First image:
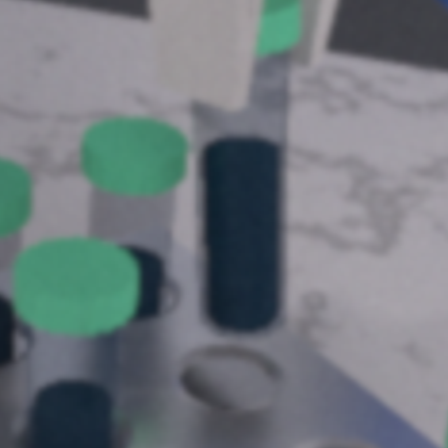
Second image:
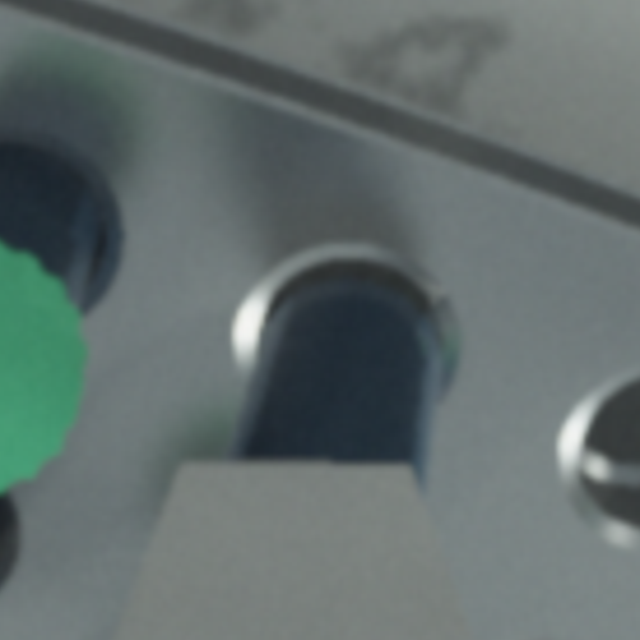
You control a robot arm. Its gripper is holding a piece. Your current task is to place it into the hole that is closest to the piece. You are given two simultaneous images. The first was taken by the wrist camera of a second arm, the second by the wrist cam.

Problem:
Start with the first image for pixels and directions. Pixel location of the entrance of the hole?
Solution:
(228,376)

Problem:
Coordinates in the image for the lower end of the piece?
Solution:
(243,319)

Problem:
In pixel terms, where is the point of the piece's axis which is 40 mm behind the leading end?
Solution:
(240,127)

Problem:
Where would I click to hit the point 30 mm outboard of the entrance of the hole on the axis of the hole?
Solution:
(240,245)

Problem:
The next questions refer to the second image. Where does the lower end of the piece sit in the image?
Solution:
(350,358)

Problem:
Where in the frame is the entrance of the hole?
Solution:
(348,347)

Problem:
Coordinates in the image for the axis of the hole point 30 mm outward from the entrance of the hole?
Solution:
(356,484)

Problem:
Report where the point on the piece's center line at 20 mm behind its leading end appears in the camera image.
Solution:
(330,451)

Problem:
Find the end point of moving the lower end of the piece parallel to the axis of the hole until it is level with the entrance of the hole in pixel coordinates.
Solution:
(348,312)

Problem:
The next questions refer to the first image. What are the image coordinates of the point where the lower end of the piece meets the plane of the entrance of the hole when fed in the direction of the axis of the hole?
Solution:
(238,367)

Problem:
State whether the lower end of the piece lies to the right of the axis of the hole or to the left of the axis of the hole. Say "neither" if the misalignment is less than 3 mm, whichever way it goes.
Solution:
neither

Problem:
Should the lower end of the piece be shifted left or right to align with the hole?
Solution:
left

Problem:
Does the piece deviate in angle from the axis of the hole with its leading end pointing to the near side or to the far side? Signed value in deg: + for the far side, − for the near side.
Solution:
-3

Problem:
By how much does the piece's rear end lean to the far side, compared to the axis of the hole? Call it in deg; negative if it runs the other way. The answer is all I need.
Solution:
3

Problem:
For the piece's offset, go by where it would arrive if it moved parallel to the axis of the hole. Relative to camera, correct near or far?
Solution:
Near

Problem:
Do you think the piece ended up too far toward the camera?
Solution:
No

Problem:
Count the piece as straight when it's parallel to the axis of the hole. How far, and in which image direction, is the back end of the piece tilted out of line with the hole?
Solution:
5° to the left
